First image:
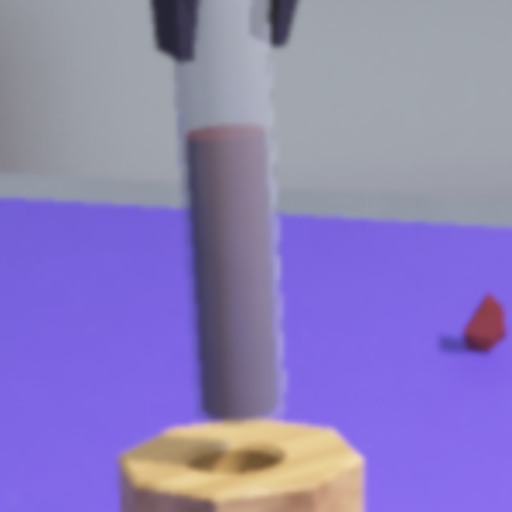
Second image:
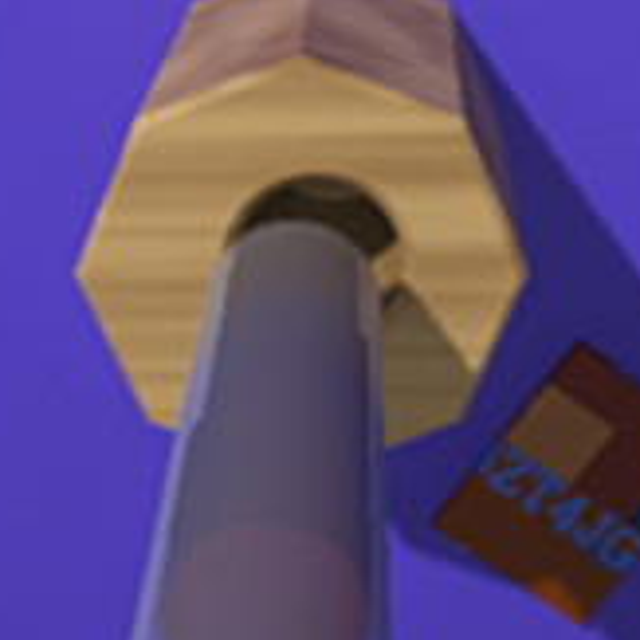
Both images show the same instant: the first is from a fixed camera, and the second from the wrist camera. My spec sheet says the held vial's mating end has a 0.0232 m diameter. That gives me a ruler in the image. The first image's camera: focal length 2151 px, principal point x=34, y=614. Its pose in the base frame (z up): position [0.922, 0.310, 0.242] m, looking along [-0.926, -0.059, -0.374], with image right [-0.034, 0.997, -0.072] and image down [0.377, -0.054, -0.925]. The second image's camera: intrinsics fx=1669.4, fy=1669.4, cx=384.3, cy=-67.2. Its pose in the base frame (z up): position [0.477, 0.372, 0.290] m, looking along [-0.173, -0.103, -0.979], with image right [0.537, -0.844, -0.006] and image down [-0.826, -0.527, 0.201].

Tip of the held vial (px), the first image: x=240, y=413
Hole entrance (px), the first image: x=233, y=457
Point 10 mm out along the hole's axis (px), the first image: x=232, y=420
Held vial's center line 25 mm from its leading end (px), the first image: x=235, y=318
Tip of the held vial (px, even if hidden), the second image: x=294, y=299
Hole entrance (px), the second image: x=318, y=265
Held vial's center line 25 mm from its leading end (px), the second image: x=286, y=386
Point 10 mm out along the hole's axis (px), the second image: x=315, y=295
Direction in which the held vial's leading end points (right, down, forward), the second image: [-0.01, -0.20, 0.98]
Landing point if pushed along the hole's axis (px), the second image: x=299, y=266
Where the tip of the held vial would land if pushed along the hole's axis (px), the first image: x=242, y=455
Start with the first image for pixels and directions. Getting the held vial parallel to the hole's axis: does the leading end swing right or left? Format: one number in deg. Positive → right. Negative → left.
-1
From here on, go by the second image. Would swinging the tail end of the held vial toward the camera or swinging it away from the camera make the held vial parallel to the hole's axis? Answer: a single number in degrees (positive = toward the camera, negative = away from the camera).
0
